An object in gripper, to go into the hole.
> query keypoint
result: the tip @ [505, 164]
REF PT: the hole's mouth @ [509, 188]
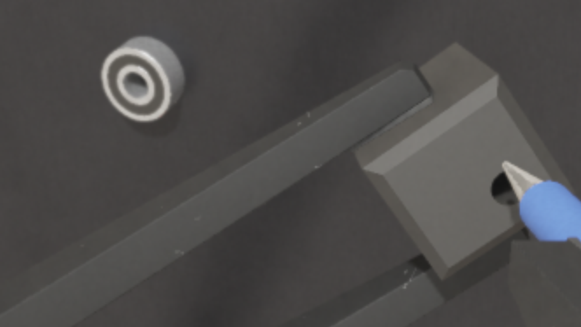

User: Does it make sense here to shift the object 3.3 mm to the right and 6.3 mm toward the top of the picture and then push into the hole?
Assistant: No. That move goes the wrong way. Move the object 3.3 mm to the right and 6.3 mm toward the bottom of the picture. Then guide it straight in.

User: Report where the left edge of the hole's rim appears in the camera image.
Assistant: [490, 187]

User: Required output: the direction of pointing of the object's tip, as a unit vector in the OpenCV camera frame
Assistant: [0.00, -0.37, 0.93]

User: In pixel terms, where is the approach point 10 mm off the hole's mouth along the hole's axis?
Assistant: [524, 204]

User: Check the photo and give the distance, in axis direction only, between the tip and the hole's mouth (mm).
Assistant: 8.9

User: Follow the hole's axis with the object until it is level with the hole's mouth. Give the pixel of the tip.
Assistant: [492, 151]

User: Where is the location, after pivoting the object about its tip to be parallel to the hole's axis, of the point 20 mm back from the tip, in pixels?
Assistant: [539, 199]
